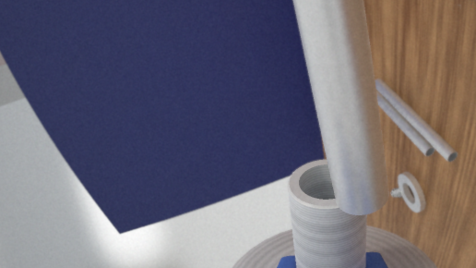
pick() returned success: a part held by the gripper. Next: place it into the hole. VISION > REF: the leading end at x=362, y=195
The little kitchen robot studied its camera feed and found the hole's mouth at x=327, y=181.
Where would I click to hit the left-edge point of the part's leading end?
x=335, y=199
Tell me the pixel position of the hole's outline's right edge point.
x=355, y=180
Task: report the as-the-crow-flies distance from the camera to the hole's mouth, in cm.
8.8 cm
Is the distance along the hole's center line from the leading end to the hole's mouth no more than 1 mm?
Yes
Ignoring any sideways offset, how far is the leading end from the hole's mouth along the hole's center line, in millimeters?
1.0 mm
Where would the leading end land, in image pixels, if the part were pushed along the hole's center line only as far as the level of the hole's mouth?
x=362, y=199
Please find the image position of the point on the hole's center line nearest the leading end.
x=327, y=177
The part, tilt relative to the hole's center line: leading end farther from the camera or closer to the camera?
Farther
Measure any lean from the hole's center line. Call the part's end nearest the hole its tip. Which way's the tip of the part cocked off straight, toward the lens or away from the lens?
Away
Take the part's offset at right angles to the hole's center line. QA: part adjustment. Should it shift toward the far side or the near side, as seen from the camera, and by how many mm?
Far side, 5.9 mm
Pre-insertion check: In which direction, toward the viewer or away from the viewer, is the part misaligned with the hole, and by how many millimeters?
Toward the viewer, 5.9 mm
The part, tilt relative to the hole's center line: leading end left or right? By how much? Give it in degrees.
Right, 7°
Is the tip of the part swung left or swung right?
It's swung right.
